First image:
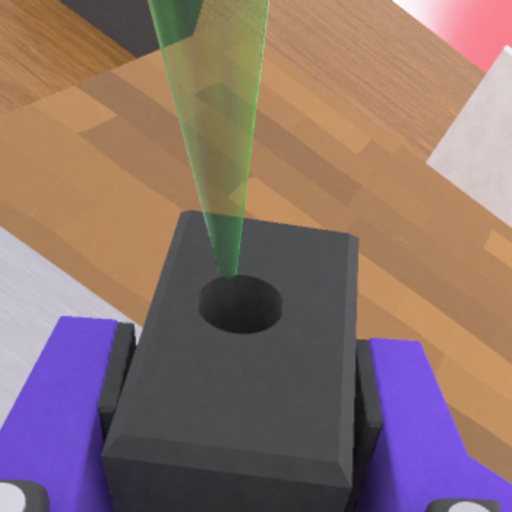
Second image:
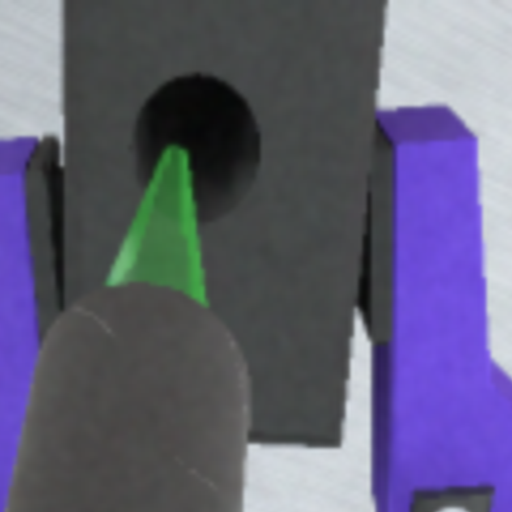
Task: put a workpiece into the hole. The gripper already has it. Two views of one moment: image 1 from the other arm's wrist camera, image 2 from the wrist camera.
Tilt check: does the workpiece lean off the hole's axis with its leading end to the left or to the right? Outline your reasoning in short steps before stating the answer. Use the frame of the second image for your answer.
Leading end at x=174, y=160
30 mm back along its center line: x=146, y=362
If it were straight, that would be at x=170, y=280
The difference has a component of 24.8 px to the left
At about 15.19 px/mm, that's 24.8 / 15.19 = 1.6 mm
Its rear end leans asin(1.6 / 30) = 3° that way, so its leading end points to the right
=> right
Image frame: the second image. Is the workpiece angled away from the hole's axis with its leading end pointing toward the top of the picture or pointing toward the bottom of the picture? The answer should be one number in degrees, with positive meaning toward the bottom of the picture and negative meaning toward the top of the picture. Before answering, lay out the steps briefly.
Leading end at x=174, y=160
30 mm back along its center line: x=146, y=362
If it were straight, that would be at x=170, y=280
The difference has a component of 84.4 px toward the bottom of the picture
At about 16.62 px/mm, that's 84.4 / 16.62 = 5.1 mm
Its rear end leans asin(5.1 / 30) = 10° that way, so its leading end points toward the top of the picture
=> -10
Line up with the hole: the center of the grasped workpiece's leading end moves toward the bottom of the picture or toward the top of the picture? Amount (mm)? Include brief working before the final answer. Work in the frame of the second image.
Leading end at x=174, y=160, hole at x=195, y=150
Gap along the axis ≈ 4.0 mm
Pushed straight in, it lands at x=175, y=147
Its miss has a component of 3.2 px toward the top of the picture
Scale that way ≈ 14.87 px/mm
Offset = 3.2 / 14.87 = 0.2 mm
=> 0.2 mm down
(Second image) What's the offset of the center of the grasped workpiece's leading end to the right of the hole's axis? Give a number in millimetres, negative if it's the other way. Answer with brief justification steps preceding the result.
Leading end at x=174, y=160, hole at x=195, y=150
Gap along the axis ≈ 4.0 mm
Pushed straight in, it lands at x=175, y=147
Its miss has a component of 20.8 px to the left
Scale that way ≈ 12.79 px/mm
Offset = 20.8 / 12.79 = 1.6 mm
=> -1.6
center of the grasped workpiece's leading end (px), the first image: x=227, y=272
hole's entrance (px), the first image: x=240, y=303
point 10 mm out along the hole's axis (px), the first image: x=244, y=228
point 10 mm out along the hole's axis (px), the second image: x=195, y=185
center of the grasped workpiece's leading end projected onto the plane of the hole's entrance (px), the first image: x=226, y=300
